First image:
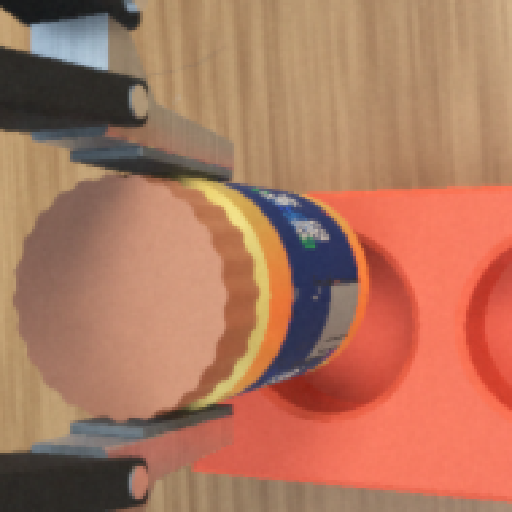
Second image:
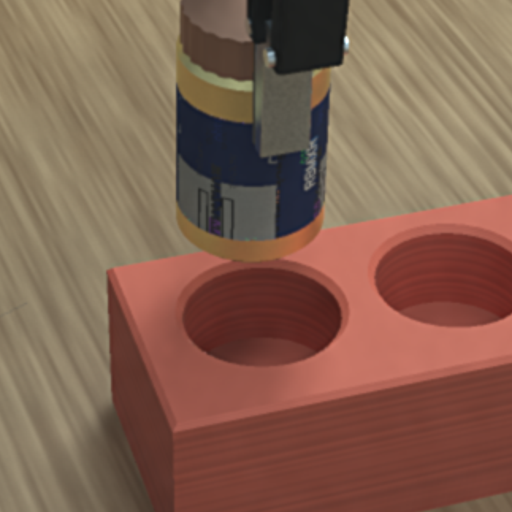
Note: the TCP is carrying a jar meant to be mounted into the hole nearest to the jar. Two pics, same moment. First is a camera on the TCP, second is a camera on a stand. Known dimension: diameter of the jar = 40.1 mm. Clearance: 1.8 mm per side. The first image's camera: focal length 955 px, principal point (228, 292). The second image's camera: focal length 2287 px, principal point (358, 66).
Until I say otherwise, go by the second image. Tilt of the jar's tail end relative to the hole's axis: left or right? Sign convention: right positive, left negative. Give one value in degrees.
1
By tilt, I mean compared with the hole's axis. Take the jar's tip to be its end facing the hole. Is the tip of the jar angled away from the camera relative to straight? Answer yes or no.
yes
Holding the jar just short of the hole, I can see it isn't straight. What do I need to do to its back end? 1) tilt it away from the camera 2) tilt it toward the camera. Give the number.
1
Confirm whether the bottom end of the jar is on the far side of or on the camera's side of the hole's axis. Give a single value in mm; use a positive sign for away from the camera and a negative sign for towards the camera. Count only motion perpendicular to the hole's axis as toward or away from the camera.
9.0
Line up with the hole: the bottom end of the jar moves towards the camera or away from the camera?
Towards
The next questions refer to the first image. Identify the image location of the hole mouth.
(322, 324)
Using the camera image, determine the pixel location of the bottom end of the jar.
(283, 283)
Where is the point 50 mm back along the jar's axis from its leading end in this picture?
(177, 292)
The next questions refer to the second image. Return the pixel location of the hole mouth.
(262, 310)
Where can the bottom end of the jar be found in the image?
(249, 220)
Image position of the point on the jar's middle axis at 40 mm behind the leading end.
(252, 99)
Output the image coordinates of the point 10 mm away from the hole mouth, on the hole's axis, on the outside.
(262, 281)
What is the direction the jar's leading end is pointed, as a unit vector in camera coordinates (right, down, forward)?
[-0.05, 0.82, 0.56]
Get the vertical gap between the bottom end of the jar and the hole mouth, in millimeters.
23.9 mm
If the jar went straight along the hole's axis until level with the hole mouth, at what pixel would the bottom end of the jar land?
(249, 290)
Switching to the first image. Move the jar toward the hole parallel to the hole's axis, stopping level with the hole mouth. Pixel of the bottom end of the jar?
(320, 284)
